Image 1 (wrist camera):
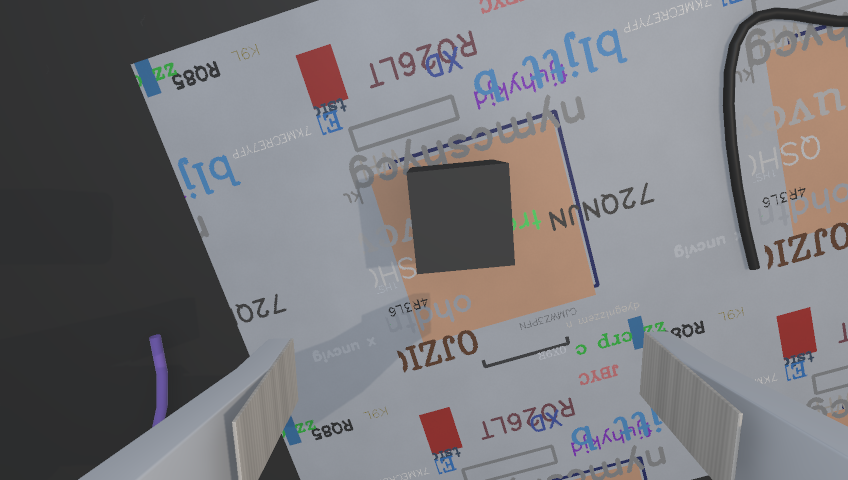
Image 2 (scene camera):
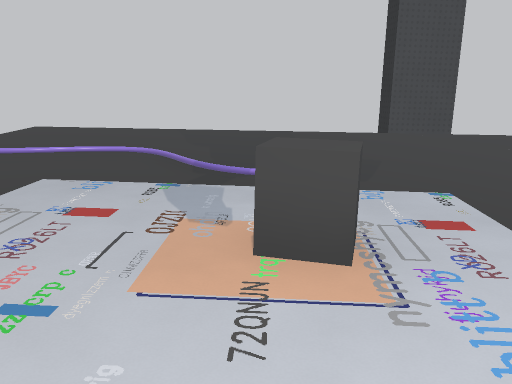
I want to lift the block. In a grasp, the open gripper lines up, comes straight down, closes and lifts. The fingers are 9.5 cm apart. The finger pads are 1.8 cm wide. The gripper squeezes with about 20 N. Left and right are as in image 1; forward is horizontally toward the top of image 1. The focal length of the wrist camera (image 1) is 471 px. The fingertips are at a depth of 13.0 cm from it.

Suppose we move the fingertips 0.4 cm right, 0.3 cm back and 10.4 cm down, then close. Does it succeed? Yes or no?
No
